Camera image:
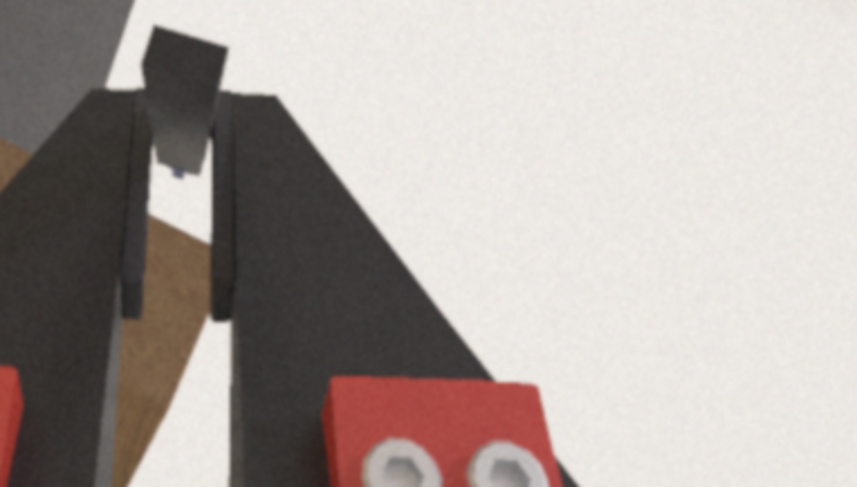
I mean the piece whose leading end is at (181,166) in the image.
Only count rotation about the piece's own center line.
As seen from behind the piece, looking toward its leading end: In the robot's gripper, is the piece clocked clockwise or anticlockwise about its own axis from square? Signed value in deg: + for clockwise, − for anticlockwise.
15.2

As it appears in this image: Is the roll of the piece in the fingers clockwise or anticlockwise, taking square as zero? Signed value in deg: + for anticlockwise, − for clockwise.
-15.2

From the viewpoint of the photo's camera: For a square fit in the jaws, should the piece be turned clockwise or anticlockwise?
anticlockwise
